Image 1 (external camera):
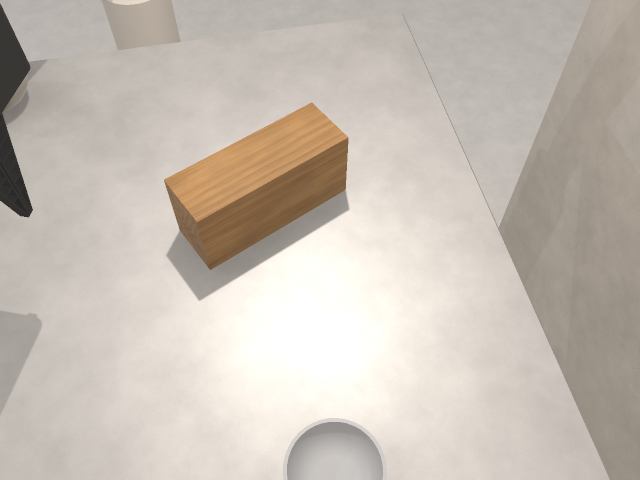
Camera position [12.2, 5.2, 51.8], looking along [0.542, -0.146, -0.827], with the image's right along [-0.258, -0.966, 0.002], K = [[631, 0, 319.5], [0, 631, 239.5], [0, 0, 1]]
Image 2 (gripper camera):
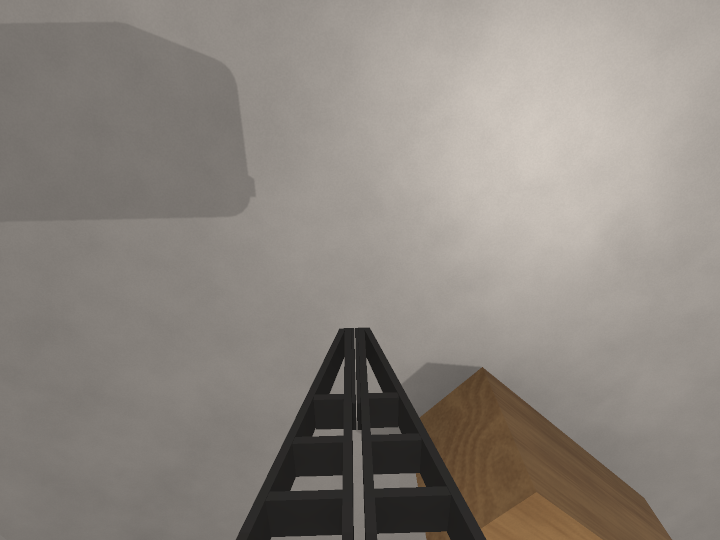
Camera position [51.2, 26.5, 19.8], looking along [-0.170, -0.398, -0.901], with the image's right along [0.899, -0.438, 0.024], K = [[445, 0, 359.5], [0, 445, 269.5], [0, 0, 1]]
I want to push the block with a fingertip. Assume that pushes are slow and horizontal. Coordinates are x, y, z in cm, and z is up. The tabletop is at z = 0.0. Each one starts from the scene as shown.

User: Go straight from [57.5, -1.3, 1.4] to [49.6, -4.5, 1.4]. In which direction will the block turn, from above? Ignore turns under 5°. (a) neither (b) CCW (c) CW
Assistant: c

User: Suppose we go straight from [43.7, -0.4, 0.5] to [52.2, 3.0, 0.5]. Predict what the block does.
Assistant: It slides, and turns clockwise by about 30° (seen from above).

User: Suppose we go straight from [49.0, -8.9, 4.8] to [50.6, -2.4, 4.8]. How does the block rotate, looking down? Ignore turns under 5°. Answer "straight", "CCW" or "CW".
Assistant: CCW

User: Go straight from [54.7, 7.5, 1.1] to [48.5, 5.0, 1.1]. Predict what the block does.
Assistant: It slides, and turns counterclockwise by about 30° (seen from above).

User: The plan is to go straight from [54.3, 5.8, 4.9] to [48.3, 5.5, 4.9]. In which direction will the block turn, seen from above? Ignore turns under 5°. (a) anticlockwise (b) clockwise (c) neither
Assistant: a

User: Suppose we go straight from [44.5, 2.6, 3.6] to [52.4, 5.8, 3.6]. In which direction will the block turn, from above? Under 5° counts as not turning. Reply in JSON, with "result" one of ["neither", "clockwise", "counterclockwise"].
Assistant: {"result": "clockwise"}

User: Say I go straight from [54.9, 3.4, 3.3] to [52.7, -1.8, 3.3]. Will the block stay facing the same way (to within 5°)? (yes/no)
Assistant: no

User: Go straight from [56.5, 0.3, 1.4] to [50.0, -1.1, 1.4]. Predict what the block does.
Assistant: It slides, and turns clockwise by about 25° (seen from above).

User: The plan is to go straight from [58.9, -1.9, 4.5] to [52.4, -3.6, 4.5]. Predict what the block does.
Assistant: It slides, and turns clockwise by about 25° (seen from above).
